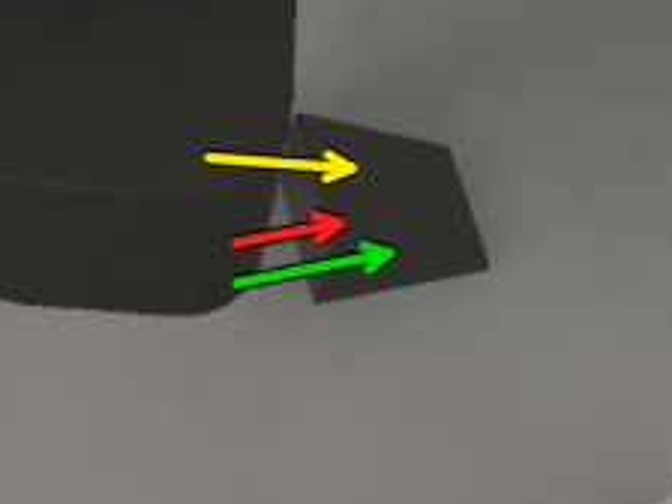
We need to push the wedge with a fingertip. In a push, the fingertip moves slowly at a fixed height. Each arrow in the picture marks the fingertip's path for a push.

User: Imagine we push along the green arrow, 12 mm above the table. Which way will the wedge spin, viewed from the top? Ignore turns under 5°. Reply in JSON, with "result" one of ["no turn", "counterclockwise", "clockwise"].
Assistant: {"result": "counterclockwise"}
